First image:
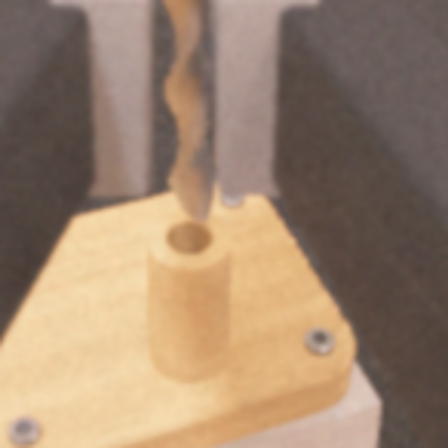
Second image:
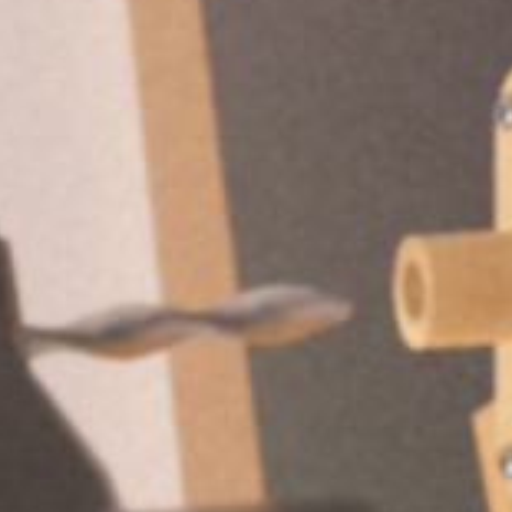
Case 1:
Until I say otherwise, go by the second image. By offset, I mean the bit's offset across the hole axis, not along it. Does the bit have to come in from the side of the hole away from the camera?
No
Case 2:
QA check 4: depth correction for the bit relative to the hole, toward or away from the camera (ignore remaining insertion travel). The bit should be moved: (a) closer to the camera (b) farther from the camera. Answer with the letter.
b
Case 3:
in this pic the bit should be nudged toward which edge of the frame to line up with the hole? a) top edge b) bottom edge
a
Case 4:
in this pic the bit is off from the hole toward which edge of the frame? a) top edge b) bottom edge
b
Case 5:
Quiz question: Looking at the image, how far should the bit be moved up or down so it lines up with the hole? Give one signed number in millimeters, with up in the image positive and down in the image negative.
+1 mm
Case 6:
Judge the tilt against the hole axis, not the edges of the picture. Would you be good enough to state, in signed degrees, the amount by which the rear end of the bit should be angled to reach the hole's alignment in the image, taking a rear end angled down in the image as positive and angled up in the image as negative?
-2.5°
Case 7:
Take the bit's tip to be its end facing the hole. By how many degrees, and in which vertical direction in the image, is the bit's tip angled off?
2.5° up
